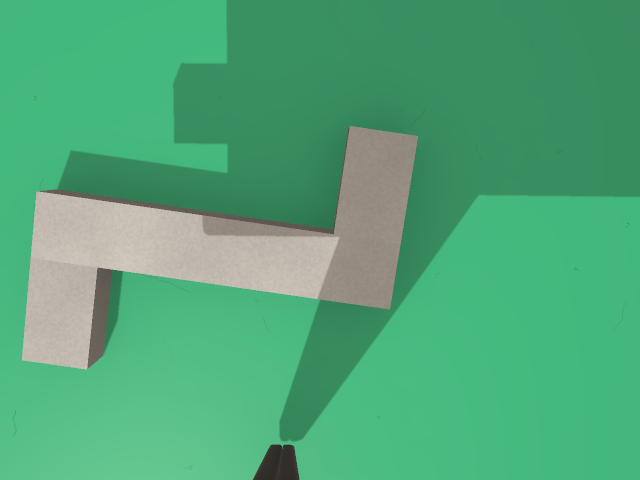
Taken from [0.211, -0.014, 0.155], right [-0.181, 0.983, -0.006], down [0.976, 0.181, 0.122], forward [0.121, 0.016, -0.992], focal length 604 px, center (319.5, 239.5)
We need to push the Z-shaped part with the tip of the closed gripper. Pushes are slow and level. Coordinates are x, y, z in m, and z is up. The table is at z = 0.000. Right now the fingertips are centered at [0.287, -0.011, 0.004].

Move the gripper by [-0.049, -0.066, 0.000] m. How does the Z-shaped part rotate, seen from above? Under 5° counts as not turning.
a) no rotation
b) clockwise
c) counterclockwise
b

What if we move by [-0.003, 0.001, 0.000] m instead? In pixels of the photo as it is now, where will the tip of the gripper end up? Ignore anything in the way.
[286, 442]

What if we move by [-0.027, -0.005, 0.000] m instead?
[282, 352]

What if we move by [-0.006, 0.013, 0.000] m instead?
[333, 440]
